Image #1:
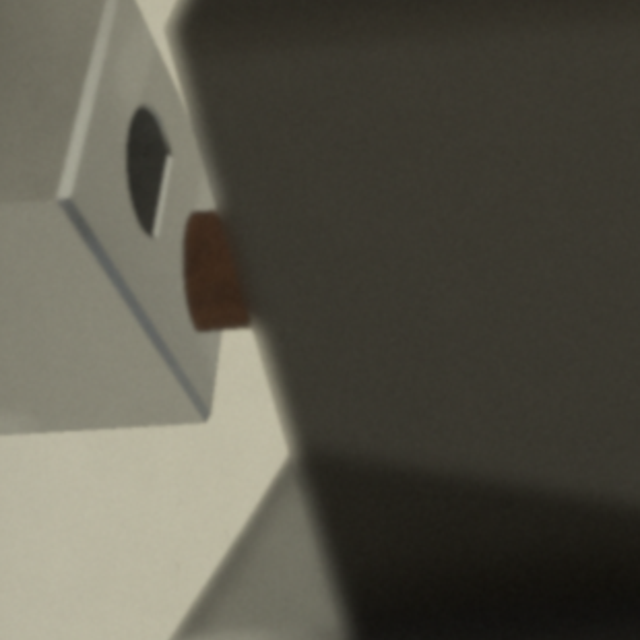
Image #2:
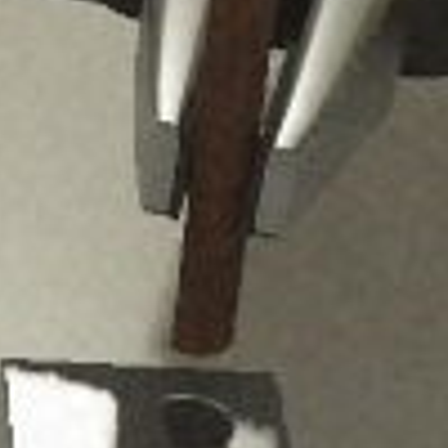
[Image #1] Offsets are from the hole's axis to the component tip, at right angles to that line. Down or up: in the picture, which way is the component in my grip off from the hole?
down

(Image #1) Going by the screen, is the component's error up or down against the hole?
The error is down on the screen.

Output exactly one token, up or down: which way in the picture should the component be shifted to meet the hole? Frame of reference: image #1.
up

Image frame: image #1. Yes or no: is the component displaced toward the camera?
Yes

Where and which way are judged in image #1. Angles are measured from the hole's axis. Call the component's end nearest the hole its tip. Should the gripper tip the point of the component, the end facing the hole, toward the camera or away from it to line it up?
Away from it
